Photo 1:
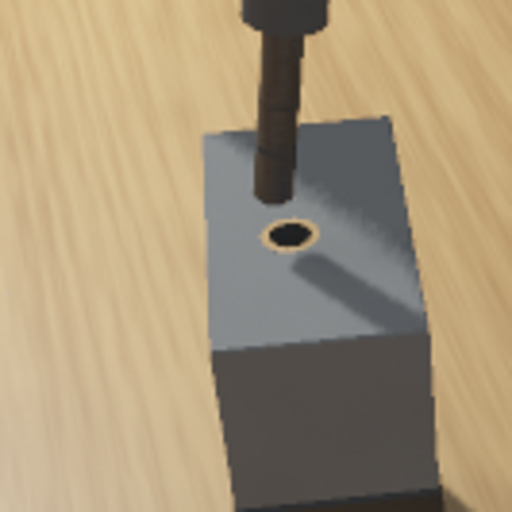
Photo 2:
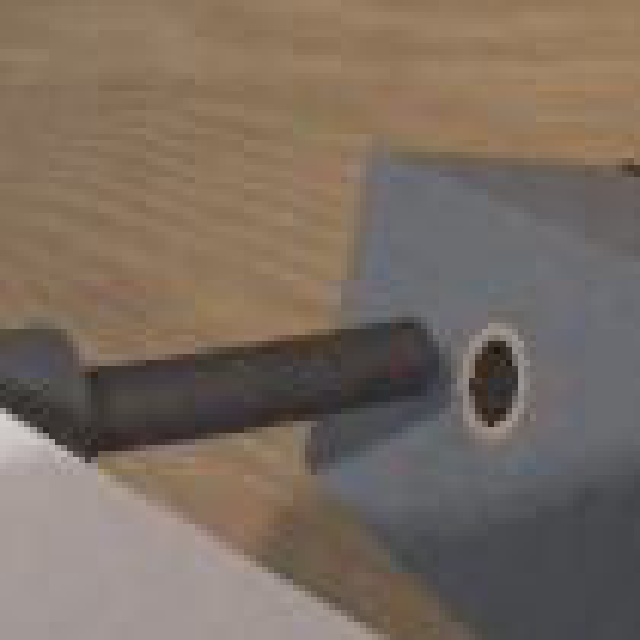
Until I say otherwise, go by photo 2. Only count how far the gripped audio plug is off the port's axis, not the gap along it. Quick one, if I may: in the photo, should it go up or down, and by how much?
Down, 2.0 mm
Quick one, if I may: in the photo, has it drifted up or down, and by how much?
Up, 2.0 mm
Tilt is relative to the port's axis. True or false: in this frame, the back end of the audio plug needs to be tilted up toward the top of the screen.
True
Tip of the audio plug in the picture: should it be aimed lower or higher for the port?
lower
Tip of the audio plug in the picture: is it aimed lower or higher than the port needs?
higher
